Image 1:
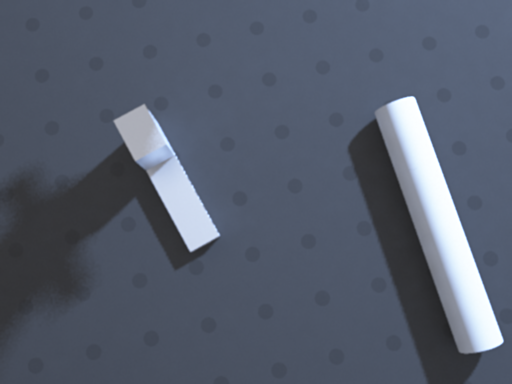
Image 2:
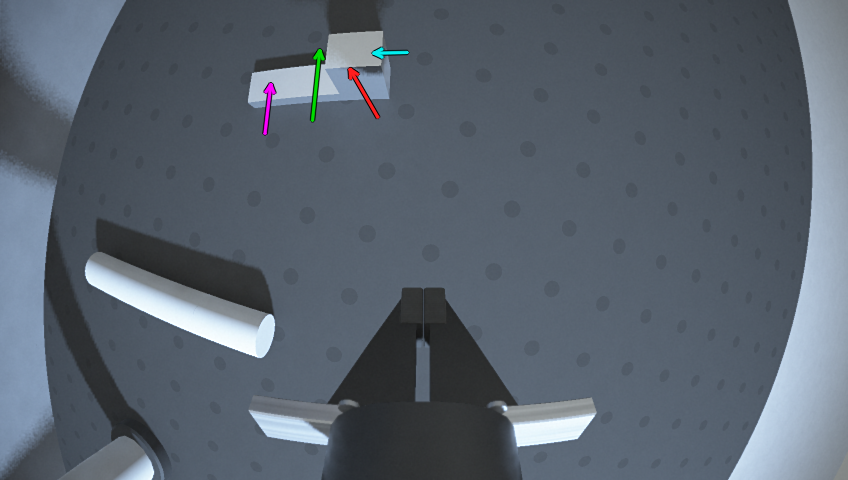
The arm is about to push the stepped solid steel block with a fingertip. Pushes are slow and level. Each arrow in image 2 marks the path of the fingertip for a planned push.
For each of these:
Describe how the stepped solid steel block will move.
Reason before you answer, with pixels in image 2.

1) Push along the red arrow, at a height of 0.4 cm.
Center of mass: (337, 74)
Path: (377, 117) to (350, 69)
Looking along the push, its line passes 1.2 cm right of the center of mass.
Pushing on the right turns it counterclockwise.
Answer: It slides, and turns counterclockwise by about 20° (seen from above).
